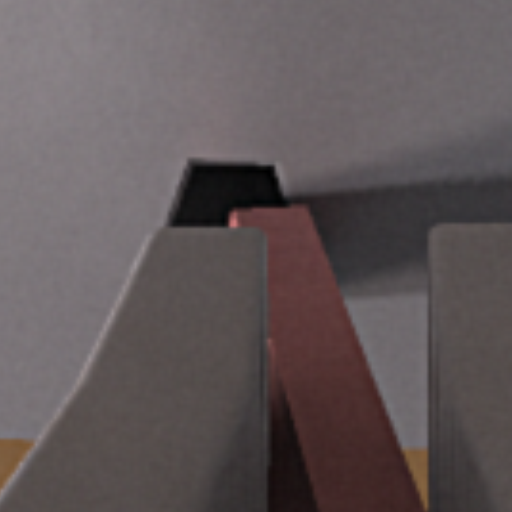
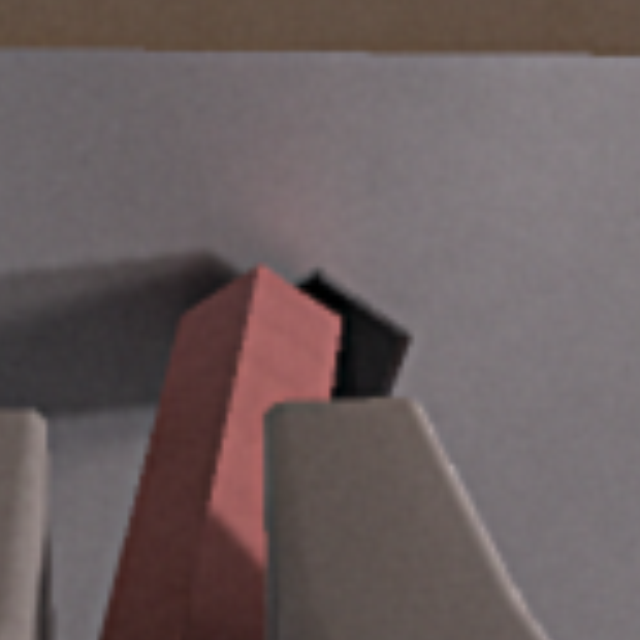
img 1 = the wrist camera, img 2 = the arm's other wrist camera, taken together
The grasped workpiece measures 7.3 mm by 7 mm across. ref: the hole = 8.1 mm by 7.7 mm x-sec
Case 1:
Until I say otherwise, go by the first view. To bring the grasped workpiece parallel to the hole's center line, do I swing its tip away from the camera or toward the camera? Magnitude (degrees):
Toward, 5.7 deg

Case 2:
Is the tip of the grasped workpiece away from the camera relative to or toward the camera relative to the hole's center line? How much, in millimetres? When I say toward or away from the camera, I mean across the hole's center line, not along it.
Away, 1.6 mm

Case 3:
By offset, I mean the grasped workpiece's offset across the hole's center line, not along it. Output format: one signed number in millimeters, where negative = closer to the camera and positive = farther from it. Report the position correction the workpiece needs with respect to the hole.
-1.6

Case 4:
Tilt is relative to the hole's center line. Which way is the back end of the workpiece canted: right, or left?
It's canted right.

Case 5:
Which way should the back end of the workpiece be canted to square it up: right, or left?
It should be canted left.
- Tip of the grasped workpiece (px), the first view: (270, 256)
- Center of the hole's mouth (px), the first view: (232, 219)
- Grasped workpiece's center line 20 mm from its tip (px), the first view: (304, 362)
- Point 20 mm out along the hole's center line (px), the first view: (217, 350)
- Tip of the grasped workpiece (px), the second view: (262, 339)
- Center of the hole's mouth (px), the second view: (313, 364)
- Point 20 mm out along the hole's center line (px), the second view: (337, 536)
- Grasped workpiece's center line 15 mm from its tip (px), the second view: (231, 492)
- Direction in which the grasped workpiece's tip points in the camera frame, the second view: [0.09, -0.27, 0.96]
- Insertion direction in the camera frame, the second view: [-0.03, -0.18, 0.98]
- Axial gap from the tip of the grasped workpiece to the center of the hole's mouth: 1.6 mm
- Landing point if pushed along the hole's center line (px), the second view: (261, 328)
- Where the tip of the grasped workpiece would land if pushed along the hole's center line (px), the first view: (271, 247)

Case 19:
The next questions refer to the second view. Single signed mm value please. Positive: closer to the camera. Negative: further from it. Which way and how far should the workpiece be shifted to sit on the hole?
-2.1

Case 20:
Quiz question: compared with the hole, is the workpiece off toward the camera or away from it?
Toward it

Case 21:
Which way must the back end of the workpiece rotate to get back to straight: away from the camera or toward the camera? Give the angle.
Toward the camera, 4.4°

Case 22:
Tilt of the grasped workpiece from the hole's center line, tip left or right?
Right

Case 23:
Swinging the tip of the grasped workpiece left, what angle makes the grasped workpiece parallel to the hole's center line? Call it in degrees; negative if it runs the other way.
7.2
